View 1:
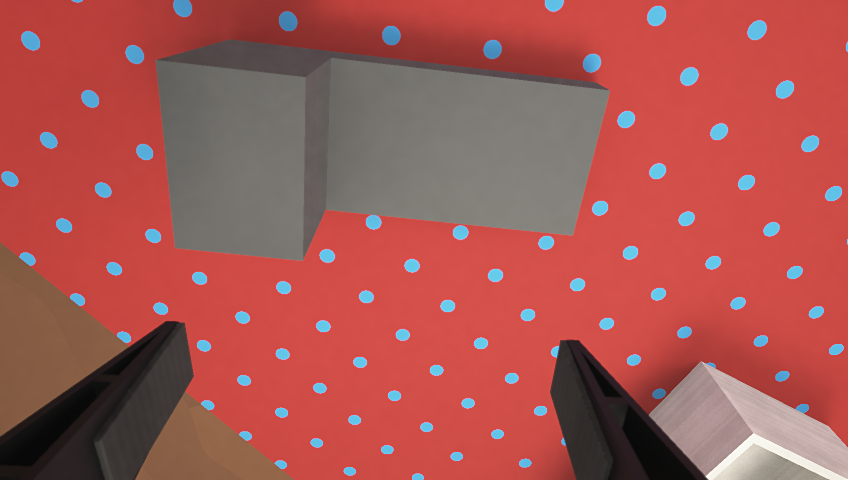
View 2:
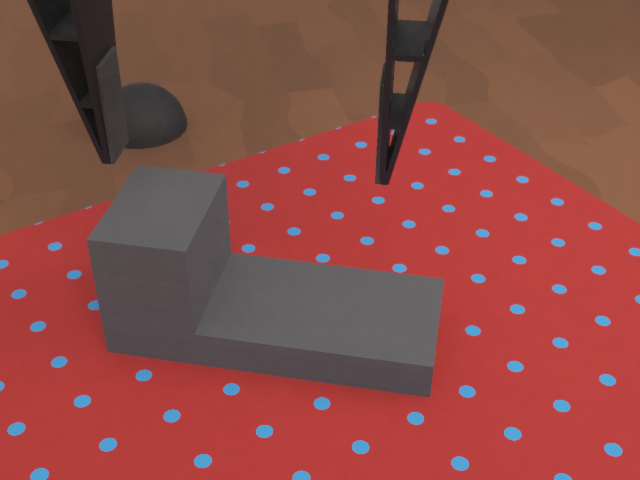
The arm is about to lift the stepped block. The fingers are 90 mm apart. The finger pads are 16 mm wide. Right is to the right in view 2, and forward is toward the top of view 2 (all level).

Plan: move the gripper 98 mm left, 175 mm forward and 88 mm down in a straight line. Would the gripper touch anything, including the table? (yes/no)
no
